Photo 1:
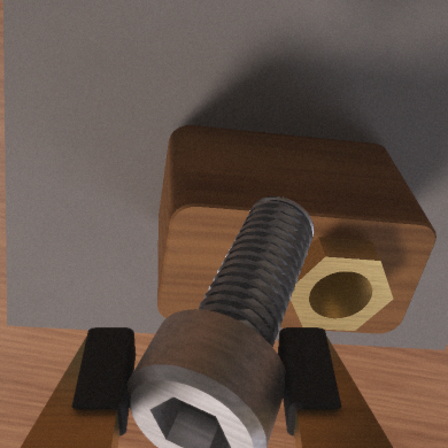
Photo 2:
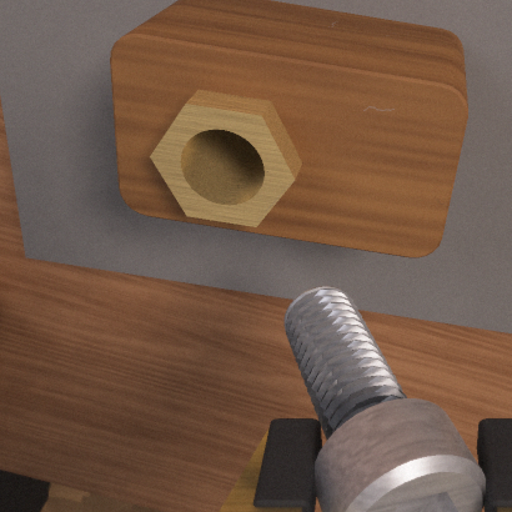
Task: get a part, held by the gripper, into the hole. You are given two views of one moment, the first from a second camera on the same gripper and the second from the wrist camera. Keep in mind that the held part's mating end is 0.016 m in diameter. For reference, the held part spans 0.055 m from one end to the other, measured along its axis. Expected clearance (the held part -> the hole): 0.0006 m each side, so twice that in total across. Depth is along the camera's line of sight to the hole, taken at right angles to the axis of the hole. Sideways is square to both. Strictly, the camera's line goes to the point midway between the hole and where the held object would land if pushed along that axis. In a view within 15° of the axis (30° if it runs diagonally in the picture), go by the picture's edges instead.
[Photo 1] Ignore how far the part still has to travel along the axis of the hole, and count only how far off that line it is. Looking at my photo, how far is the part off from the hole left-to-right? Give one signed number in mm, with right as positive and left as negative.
-8.6 mm

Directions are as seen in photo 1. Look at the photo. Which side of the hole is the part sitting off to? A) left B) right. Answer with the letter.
A

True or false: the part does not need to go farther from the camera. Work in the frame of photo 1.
False

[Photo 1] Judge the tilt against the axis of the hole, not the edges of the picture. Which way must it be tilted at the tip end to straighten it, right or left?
left
